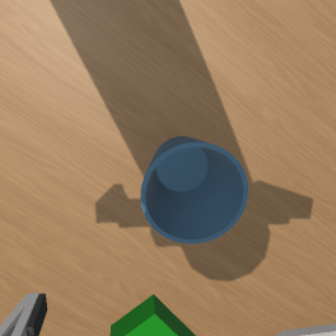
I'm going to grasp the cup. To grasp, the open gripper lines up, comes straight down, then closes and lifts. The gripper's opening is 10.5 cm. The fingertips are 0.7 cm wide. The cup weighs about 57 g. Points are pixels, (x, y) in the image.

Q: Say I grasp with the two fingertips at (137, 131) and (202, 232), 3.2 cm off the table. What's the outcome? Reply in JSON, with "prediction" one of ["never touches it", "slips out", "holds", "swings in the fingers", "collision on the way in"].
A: {"prediction": "holds"}
